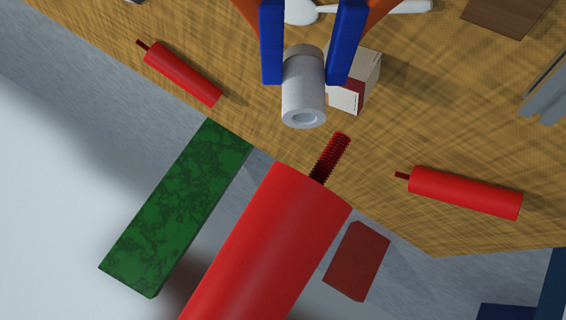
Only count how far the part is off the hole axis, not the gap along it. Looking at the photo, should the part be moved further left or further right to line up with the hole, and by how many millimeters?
Further left, 12 mm

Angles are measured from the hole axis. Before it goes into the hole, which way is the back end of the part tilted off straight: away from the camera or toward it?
The back end is tilted 10° away from the camera.

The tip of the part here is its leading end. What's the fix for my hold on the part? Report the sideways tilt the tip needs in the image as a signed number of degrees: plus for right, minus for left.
-33°

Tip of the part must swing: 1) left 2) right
1

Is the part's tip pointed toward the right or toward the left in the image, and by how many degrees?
Toward the right, 33°
